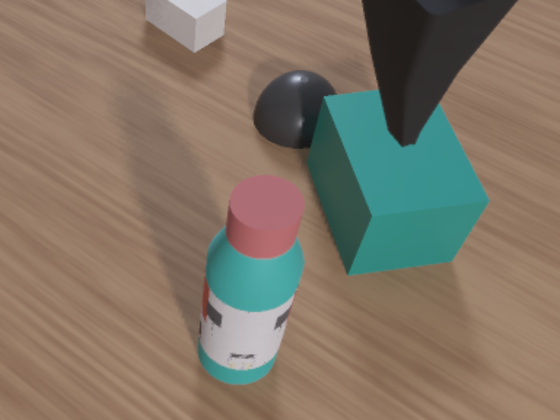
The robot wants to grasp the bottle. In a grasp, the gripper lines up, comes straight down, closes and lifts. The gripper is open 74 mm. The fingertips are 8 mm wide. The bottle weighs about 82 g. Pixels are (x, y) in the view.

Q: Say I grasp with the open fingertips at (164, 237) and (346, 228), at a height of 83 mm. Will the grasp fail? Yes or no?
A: No
